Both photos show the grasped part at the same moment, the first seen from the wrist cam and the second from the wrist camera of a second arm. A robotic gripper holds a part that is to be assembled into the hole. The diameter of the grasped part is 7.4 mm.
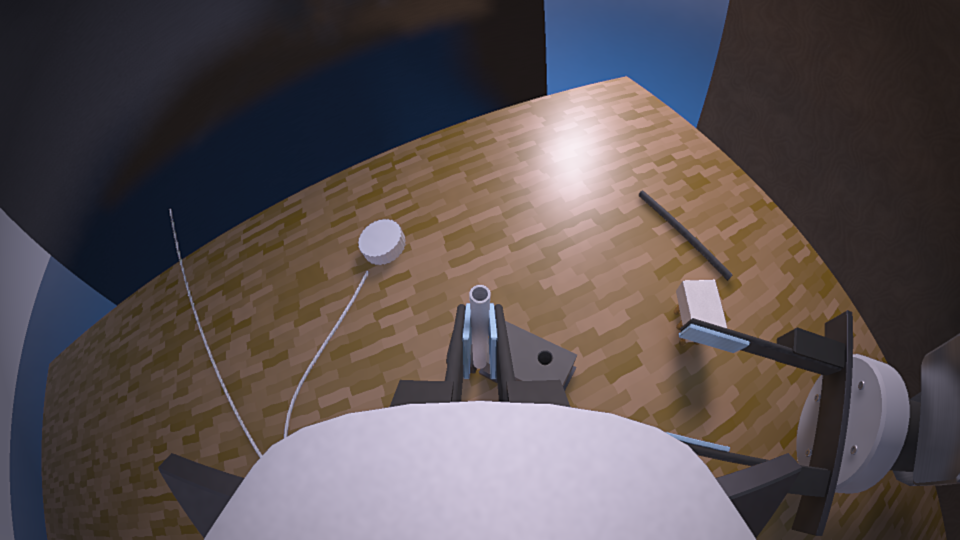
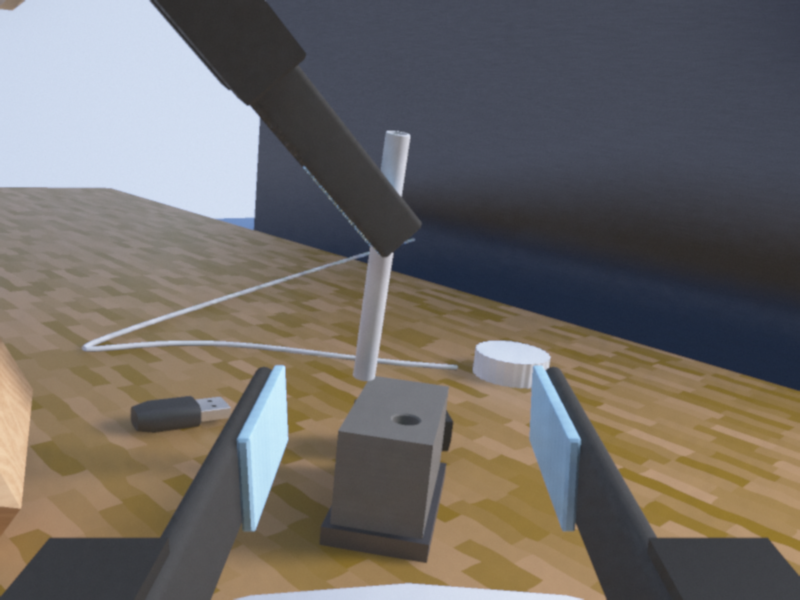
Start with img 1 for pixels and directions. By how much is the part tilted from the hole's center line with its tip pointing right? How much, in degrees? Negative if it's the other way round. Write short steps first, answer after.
Tip at [480, 362]
50 mm back along its center line: [480, 329]
If it were straight, that would be at [464, 329]
The difference has a component of 14.9 px right
At about 2.31 px/mm, that's 14.9 / 2.31 = 6.5 mm
Its tail end leans asin(6.5 / 50) = 7° that way, so its tip points left
Answer: -7

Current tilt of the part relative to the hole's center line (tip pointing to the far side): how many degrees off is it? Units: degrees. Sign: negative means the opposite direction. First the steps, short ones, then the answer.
If it were straight, the part would be seen about 18° from end-on
It's seen about 17° from end-on
Its tail end leans 18 - 17 = 1° to the near side, so its tip points to the far side
Answer: 1
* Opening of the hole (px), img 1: [545, 358]
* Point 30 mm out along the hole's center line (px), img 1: [547, 339]
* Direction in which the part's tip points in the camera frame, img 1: [0.00, 0.52, 0.85]
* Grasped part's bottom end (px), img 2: [363, 375]
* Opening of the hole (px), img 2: [406, 419]
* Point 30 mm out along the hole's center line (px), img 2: [416, 322]
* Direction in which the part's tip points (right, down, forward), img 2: [-0.15, 0.93, 0.34]
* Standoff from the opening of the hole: 0.6 mm
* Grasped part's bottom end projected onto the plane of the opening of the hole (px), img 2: [363, 377]
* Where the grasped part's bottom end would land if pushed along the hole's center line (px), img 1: [480, 362]

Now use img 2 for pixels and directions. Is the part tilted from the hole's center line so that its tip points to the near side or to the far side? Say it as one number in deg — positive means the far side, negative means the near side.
7

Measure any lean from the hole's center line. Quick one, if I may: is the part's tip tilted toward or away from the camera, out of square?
Away

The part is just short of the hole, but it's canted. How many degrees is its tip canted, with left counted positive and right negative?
+3°
